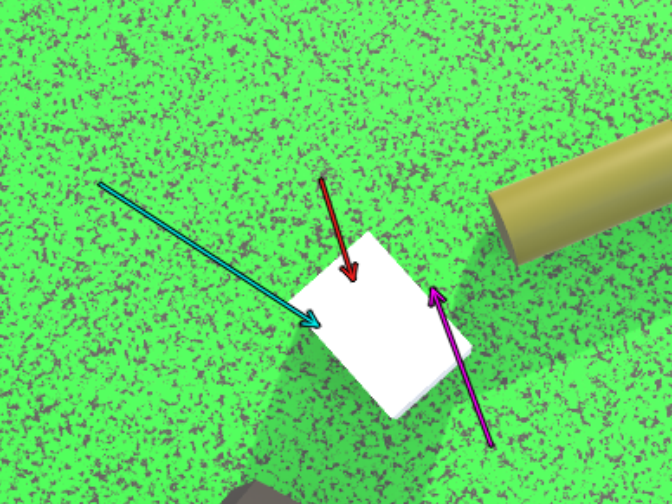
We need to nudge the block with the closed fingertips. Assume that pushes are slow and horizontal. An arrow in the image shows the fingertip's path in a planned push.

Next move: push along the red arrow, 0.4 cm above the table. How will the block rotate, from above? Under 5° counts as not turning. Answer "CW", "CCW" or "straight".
straight
